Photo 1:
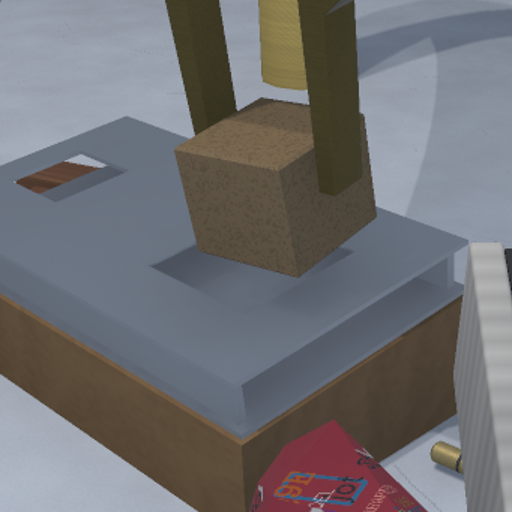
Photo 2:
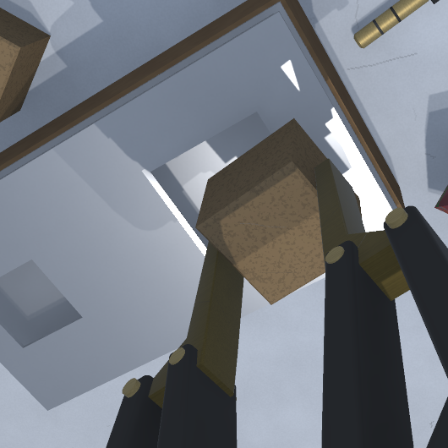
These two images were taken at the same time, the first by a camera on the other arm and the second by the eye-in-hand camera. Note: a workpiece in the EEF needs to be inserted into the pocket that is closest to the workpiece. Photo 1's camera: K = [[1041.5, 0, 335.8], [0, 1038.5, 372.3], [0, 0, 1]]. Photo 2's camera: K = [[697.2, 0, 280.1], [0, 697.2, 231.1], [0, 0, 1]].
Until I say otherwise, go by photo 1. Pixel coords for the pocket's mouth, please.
(251, 256)
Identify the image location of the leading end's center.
(288, 236)
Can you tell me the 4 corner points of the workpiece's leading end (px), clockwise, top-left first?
(203, 252), (279, 199), (372, 220), (298, 278)
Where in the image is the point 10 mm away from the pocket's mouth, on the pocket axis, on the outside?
(247, 224)
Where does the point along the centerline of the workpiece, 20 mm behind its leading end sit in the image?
(275, 167)
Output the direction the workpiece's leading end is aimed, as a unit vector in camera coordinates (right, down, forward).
[0.13, 0.81, 0.58]
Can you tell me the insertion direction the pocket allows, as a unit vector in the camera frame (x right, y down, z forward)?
[0.07, 0.81, 0.58]
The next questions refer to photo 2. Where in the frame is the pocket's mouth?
(236, 193)
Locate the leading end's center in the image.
(284, 187)
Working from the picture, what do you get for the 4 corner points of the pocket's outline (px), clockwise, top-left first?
(149, 172), (256, 112), (320, 213), (218, 265)
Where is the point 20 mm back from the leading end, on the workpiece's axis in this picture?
(282, 220)
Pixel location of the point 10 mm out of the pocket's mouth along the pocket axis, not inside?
(234, 206)
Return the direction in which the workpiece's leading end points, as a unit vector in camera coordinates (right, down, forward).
[0.03, -0.53, 0.85]
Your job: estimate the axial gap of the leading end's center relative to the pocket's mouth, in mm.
12.8
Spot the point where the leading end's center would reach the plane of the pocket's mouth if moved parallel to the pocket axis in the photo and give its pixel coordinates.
(284, 171)
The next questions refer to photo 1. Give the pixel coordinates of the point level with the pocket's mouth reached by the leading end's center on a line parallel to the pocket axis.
(293, 277)
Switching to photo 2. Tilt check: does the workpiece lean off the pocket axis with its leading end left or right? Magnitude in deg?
1 degree right
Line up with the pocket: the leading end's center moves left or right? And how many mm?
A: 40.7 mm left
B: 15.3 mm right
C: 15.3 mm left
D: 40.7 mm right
C
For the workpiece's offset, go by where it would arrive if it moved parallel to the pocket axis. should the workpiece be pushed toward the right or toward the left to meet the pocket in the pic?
toward the left
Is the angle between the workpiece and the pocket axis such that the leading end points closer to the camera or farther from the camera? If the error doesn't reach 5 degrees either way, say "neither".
neither
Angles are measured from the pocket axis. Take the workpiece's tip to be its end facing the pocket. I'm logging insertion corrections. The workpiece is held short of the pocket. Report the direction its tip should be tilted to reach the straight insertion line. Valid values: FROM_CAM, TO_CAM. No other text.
FROM_CAM
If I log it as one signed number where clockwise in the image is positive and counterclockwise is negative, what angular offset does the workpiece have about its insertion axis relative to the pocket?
-7°
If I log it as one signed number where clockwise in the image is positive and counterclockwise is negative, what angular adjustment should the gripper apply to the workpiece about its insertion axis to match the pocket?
7°
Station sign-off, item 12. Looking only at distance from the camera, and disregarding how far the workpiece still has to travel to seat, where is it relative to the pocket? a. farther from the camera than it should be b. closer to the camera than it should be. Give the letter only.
b
